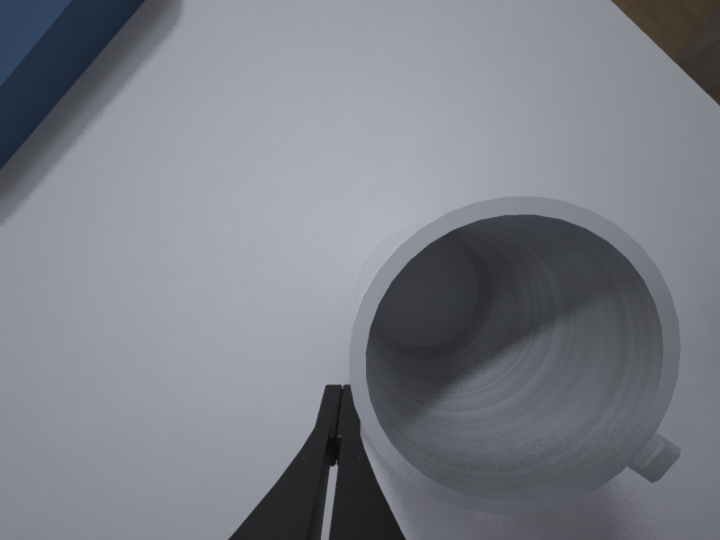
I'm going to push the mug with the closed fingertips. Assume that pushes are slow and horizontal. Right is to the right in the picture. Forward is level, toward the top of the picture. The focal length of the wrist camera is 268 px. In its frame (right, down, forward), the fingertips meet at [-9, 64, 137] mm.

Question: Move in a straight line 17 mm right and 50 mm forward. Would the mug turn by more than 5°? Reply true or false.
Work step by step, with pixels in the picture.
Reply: The push goes from [342, 396] to [377, 299].
In the picture, it goes mostly up.
The center of mass is at [454, 316]. Projected to the push's height, it's at [436, 302].
The push's line passes left of the center of mass.
Pushing up, left of the center of mass, turns it clockwise.
Answer: true

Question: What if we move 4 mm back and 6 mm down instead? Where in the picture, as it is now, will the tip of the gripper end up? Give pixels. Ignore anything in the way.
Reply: [343, 396]

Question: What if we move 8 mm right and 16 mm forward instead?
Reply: [359, 366]

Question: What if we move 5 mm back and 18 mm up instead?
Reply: [340, 428]

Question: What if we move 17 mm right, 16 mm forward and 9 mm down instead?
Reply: [375, 357]

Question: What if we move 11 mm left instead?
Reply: [321, 395]
